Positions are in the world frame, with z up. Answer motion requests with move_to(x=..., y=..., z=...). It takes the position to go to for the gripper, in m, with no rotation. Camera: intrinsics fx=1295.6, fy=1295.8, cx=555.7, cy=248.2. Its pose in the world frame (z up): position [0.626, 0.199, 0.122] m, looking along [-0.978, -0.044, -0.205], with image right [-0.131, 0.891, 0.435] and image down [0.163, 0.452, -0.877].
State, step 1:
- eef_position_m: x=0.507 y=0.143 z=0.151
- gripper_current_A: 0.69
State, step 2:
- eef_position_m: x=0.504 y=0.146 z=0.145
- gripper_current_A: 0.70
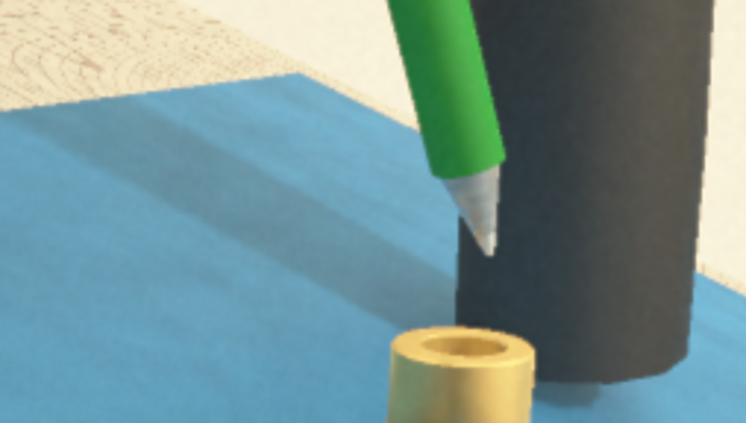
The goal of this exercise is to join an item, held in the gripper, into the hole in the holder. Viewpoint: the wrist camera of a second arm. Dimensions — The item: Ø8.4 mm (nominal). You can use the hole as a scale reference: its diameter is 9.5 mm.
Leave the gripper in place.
move_to(x=0.504, y=0.146, z=0.145)
